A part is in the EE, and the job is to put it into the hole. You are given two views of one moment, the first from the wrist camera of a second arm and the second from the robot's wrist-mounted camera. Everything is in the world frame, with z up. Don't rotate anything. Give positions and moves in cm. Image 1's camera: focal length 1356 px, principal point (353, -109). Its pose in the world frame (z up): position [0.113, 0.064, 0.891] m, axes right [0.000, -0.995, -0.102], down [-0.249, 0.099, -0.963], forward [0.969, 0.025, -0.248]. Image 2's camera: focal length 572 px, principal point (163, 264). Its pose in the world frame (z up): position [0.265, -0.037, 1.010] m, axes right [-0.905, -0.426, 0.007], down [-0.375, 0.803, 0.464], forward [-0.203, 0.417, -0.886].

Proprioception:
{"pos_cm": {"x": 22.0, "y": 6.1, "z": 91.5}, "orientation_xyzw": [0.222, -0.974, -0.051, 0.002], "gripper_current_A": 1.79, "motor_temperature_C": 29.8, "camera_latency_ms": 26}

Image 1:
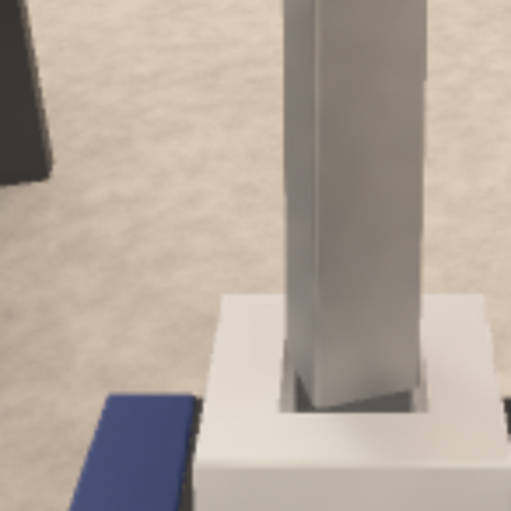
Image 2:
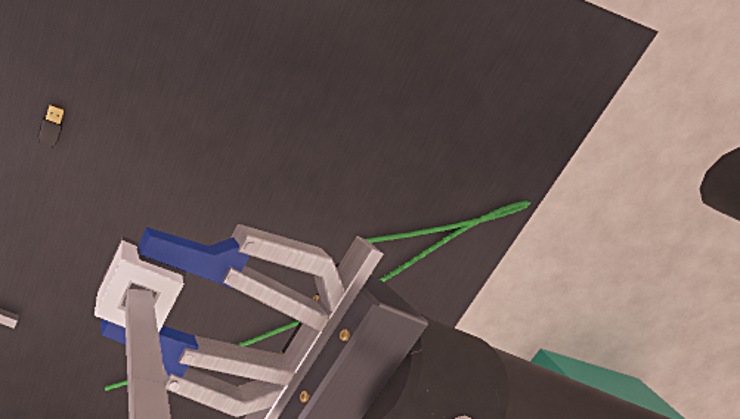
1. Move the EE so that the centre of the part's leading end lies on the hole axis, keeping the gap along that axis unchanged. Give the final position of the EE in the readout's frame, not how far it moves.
{"x": 22.0, "y": 6.1, "z": 91.5}
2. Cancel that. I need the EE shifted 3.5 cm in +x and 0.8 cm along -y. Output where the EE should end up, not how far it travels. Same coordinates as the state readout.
{"x": 25.5, "y": 5.3, "z": 91.5}
